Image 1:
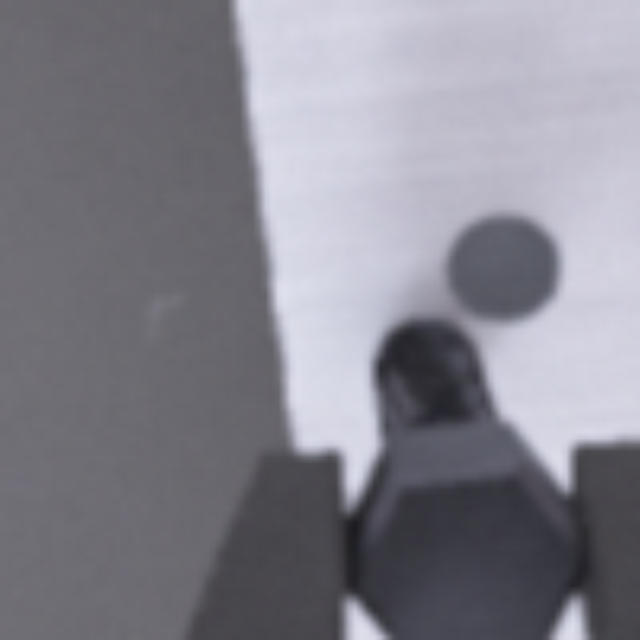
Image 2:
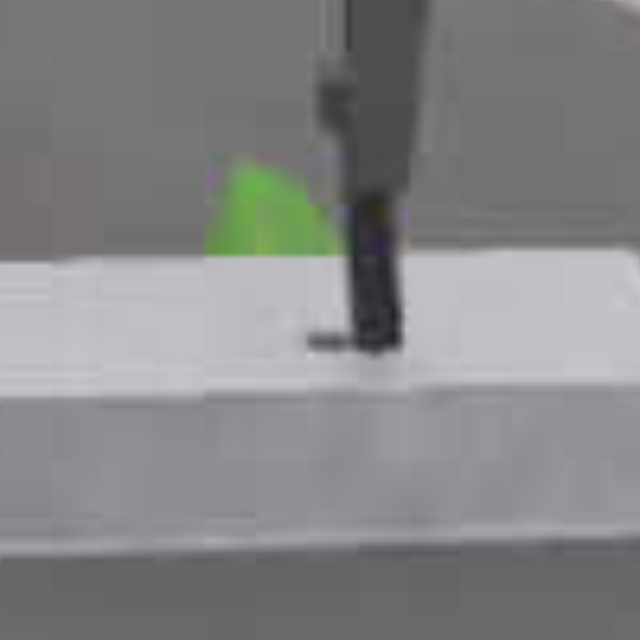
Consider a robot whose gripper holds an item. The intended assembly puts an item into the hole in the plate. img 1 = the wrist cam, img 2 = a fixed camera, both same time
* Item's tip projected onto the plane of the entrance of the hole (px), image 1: [425, 359]
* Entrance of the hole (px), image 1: [504, 269]
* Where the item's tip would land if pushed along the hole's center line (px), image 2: [377, 356]
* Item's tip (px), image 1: [426, 368]
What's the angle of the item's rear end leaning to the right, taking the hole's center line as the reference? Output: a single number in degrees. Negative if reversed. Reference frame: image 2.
-4
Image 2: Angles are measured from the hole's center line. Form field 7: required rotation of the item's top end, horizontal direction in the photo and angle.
Right, 4°
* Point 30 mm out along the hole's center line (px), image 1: [527, 391]
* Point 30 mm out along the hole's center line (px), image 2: [332, 182]
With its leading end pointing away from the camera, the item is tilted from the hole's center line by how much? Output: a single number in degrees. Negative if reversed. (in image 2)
-1
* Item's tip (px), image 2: [377, 344]
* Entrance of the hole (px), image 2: [329, 340]
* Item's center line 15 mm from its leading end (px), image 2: [372, 265]
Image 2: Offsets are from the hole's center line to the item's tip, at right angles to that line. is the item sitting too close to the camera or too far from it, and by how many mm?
too close to the camera, 6.8 mm
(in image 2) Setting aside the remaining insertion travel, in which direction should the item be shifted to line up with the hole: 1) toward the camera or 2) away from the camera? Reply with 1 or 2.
2
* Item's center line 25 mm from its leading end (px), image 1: [444, 455]
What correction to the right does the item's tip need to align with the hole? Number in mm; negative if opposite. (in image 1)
8.0
